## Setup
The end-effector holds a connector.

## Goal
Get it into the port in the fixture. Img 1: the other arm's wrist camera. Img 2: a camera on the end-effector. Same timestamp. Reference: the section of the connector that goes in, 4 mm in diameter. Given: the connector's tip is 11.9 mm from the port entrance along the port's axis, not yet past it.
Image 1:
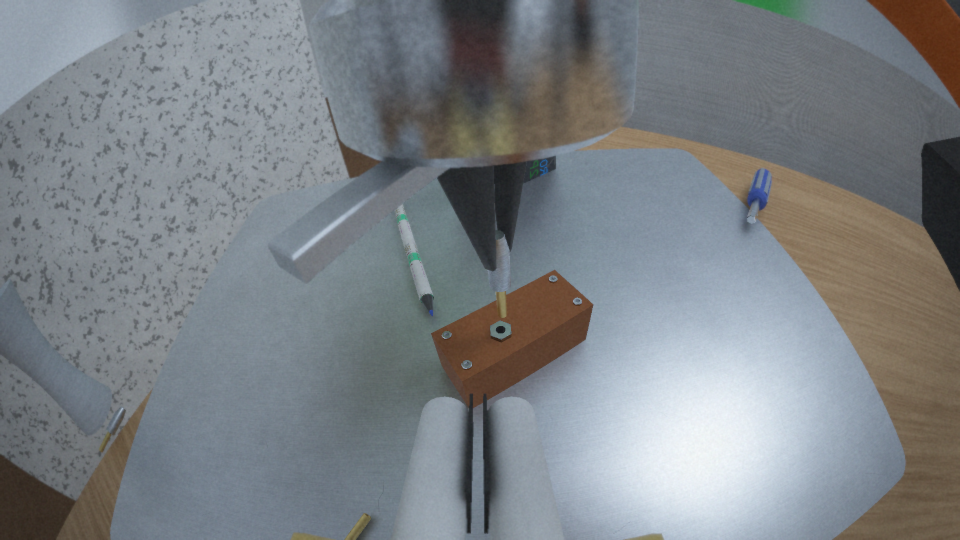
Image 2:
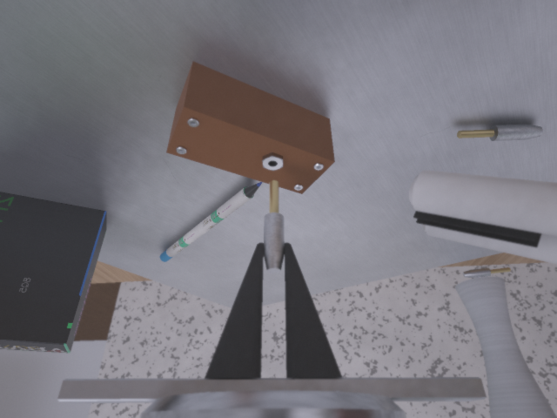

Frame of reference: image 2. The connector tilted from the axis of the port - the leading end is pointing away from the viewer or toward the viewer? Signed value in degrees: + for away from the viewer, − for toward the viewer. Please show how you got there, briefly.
If it were straight, the connector would be seen about 53° from end-on
It's seen about 53° from end-on
Its back end leans 53 - 53 = 0°
Final answer: 0
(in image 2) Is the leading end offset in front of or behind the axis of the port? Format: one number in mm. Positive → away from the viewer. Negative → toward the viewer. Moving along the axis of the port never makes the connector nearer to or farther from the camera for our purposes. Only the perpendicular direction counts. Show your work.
Image 2: leading end at (274,182), port at (272,163)
Image 1: leading end at (502,315), port at (500,329)
Let g be the gap along the axis, d the offset away from image 2's camera, and s the offset to the right in image 2
s ≈ 0.6 mm
In image 2 it looks 7.9 mm out along the axis: 0.77 g + 0.64 d = 7.9
In image 1 it looks 1.2 mm across the axis (right is positive): -0.83 d - 0.56 s = 1.2
Solving: g = 11.8 mm, d = -1.9 mm
Final answer: -1.9
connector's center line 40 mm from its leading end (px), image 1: (496,237)
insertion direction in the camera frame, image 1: [0.11, 0.72, 0.69]
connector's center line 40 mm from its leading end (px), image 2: (273,268)
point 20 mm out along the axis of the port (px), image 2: (272,200)
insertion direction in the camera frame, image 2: [-0.01, -0.85, 0.53]
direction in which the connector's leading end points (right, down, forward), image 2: [-0.01, -0.85, 0.53]
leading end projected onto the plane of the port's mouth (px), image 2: (274,160)
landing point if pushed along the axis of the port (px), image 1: (503,332)
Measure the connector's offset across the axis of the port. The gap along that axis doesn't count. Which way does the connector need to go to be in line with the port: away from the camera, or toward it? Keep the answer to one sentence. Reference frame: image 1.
It needs to go away from the camera.
